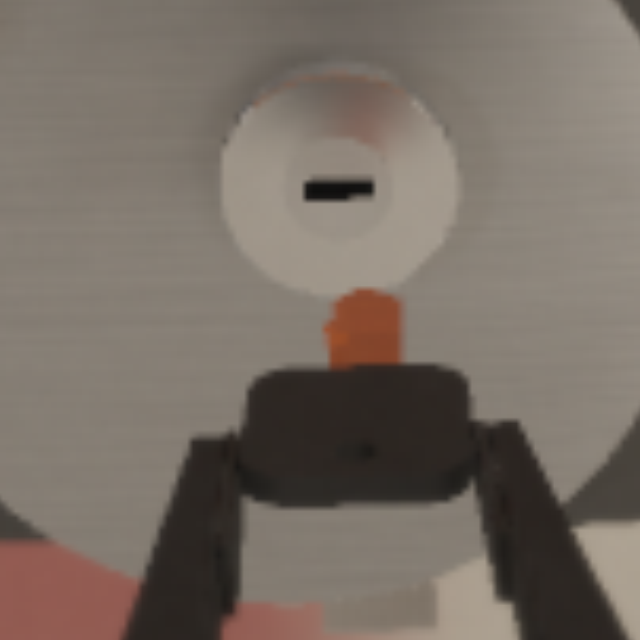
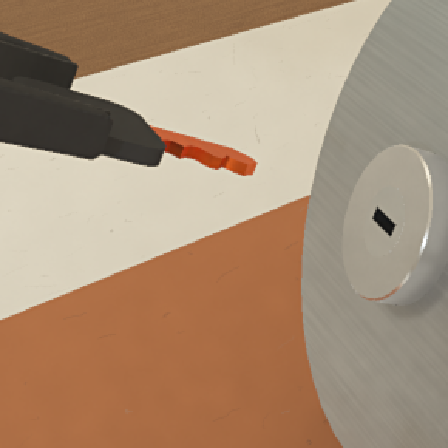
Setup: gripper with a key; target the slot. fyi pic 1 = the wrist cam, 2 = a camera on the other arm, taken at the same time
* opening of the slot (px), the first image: (338, 189)
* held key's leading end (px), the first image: (366, 299)
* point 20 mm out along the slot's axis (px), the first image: (335, 244)
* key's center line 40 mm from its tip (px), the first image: (355, 476)
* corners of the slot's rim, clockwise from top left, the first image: (303, 180), (372, 178), (373, 198), (304, 200)
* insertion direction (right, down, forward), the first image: [-0.11, -0.25, 0.96]
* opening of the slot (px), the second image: (384, 221)
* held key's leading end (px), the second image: (252, 166)
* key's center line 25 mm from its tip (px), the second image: (123, 131)
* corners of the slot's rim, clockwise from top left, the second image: (377, 206), (396, 224), (391, 237), (372, 219)
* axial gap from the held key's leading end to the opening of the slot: 2.89 cm
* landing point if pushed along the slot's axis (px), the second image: (383, 199)
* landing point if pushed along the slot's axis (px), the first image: (365, 212)
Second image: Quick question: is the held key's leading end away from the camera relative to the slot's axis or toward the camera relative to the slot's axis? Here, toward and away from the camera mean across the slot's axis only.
away
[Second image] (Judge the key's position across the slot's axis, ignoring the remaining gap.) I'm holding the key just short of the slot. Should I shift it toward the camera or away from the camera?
I should shift it toward the camera.
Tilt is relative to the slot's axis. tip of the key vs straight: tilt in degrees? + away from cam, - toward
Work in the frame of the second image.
+2°
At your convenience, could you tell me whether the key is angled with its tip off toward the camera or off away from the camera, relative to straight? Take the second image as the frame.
Away
